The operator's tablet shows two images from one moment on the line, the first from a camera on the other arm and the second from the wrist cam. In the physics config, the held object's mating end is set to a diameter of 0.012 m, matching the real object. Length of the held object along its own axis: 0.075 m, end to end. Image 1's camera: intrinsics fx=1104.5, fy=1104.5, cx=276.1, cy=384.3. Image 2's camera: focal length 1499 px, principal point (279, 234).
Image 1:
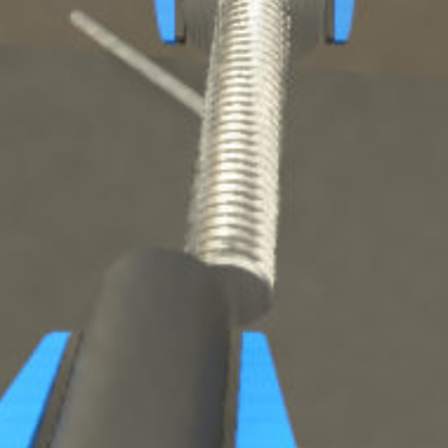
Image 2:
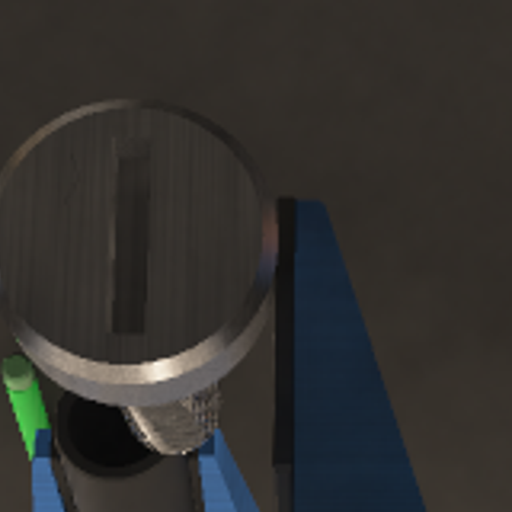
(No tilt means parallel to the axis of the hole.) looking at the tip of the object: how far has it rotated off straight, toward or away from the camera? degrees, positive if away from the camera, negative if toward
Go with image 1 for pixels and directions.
+16°

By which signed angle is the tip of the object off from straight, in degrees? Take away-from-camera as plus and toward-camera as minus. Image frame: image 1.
+16°

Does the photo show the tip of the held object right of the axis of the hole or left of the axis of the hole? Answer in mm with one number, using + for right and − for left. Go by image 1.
7

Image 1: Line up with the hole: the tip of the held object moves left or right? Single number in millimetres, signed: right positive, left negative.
-7
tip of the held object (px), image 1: (226, 296)
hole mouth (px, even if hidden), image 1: (163, 309)
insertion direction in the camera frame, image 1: [0.00, 0.54, -0.84]
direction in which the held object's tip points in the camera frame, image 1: [-0.04, 0.75, -0.66]
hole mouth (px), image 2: (117, 420)
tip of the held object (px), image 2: (174, 408)
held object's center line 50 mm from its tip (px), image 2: (149, 311)
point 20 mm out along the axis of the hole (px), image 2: (99, 344)
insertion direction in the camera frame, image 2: [0.02, 0.54, 0.84]
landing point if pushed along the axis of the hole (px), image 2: (176, 419)
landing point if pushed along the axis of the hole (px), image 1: (225, 309)
